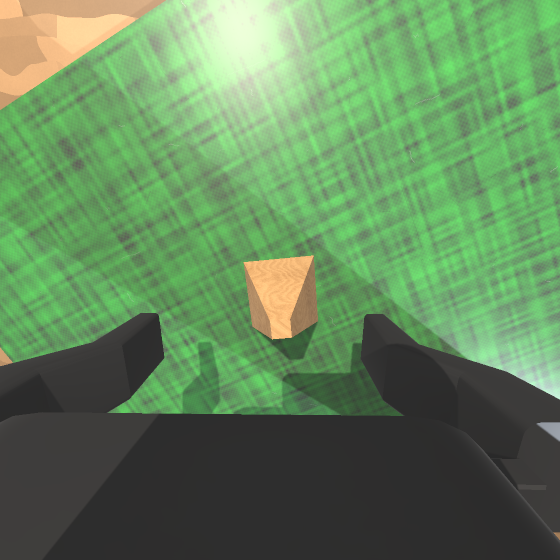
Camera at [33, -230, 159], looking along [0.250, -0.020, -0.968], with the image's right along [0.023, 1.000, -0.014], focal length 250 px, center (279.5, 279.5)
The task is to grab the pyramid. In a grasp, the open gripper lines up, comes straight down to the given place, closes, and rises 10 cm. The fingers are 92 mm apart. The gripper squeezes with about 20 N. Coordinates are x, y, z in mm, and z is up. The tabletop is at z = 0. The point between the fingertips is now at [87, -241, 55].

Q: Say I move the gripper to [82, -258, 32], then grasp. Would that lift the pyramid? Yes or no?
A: Yes

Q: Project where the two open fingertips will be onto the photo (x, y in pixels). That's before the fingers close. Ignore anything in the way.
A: [149, 309] and [318, 310]
